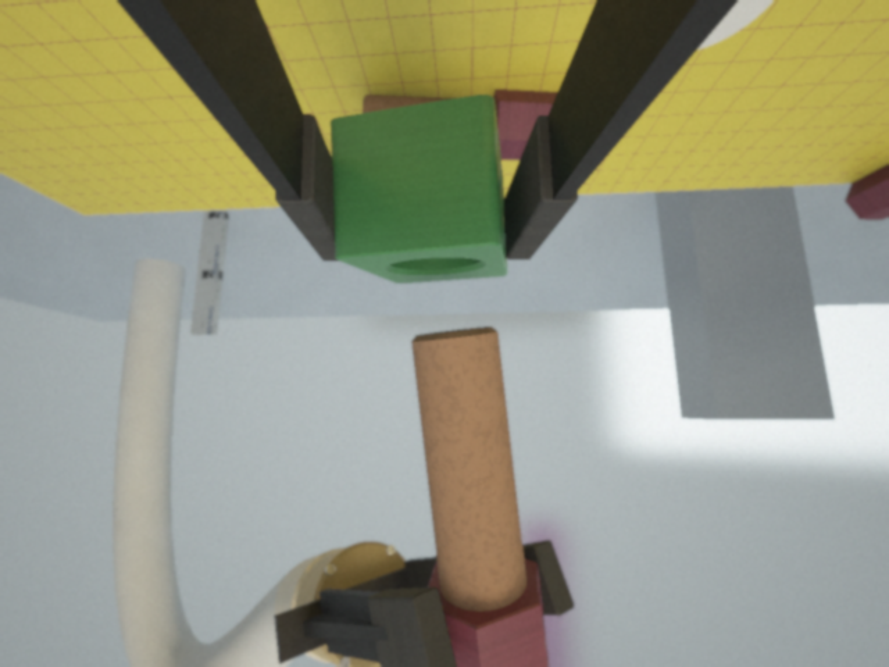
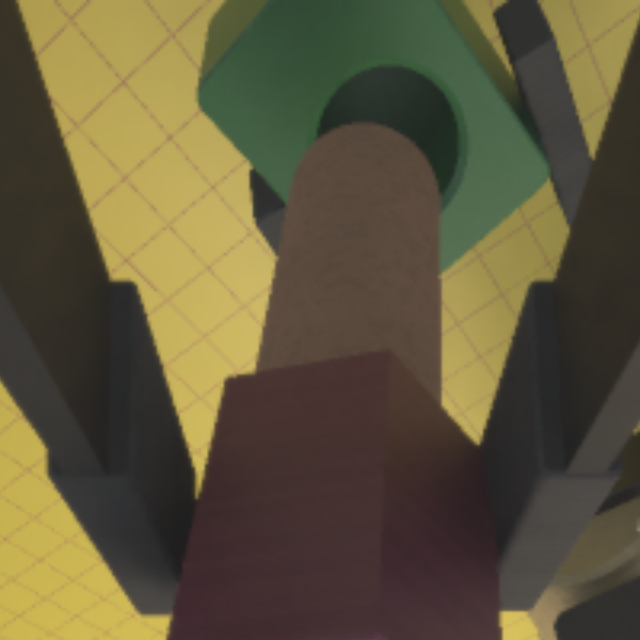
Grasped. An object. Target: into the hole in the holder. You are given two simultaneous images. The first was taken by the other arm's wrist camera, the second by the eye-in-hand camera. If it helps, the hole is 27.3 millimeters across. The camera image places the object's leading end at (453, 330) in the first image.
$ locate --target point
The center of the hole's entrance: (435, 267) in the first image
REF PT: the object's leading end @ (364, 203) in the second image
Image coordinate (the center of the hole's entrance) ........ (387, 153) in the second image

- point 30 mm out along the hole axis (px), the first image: (440, 367)
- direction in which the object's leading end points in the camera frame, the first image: [-0.12, -0.99, -0.02]
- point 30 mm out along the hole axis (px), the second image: (396, 228)
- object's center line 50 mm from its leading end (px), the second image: (350, 362)
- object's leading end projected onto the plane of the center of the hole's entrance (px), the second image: (361, 157)
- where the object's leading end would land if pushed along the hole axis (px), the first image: (450, 267)
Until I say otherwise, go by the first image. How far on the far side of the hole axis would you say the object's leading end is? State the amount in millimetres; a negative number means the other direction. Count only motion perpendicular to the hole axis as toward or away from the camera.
2.1
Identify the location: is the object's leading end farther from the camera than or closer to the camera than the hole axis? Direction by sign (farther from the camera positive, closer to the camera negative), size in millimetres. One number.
2.1
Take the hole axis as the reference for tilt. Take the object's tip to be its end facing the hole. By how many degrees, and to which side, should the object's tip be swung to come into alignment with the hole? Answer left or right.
4 degrees, right
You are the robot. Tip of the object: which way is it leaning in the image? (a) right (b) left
b
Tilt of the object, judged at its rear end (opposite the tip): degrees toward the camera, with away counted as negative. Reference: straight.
-2°
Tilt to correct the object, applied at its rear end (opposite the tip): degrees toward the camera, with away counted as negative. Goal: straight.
2°
